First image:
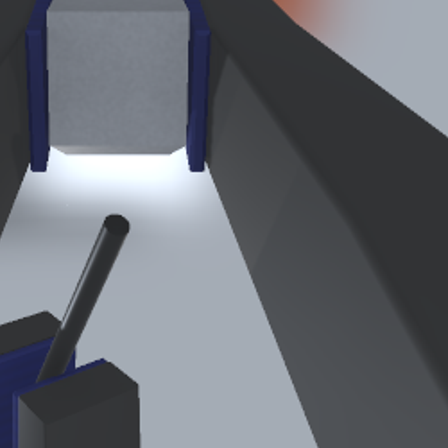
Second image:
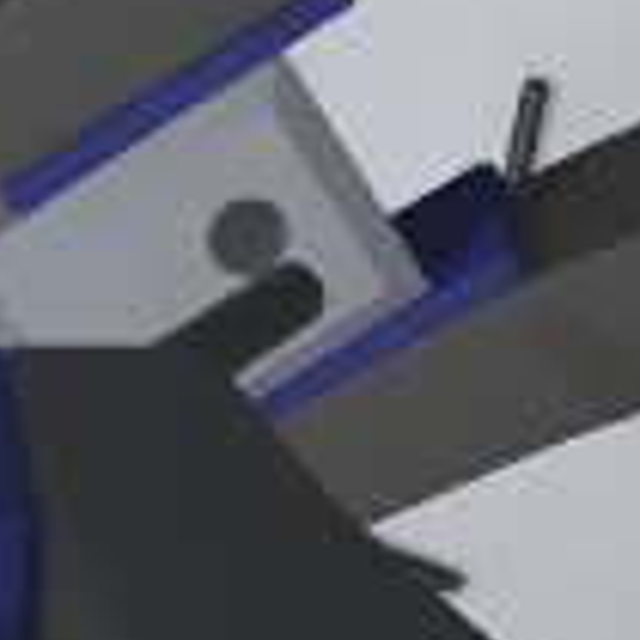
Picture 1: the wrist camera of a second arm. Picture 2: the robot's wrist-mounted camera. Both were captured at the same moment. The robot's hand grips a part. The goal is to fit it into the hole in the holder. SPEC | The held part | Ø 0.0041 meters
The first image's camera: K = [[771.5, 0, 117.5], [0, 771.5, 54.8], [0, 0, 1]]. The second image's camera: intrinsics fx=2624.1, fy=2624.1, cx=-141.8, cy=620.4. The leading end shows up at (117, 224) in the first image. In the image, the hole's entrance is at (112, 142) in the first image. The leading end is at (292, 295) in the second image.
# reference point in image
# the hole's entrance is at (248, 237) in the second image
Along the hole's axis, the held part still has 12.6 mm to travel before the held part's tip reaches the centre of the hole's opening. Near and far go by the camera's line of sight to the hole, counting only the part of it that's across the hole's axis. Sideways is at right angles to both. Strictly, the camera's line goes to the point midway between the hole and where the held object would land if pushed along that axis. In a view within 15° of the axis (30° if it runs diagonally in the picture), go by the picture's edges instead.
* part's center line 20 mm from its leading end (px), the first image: (84, 299)
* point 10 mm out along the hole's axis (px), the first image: (112, 205)
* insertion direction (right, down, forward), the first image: [0.00, -0.97, -0.23]
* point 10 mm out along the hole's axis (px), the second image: (266, 282)
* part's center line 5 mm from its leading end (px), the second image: (257, 318)
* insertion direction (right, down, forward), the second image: [0.03, -0.40, 0.92]
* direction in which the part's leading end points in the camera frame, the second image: [0.53, -0.36, 0.77]
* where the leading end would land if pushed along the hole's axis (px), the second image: (269, 237)
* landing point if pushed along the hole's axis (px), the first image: (117, 144)

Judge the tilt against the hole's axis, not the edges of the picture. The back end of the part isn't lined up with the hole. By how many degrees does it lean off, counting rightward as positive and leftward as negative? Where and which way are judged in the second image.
-28°

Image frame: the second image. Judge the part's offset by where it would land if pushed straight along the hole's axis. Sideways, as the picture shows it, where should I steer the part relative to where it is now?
Further left

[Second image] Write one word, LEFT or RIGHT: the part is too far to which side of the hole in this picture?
RIGHT

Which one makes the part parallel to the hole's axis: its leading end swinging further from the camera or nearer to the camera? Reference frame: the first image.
further

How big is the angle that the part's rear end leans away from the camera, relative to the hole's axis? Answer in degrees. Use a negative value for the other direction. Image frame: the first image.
+26
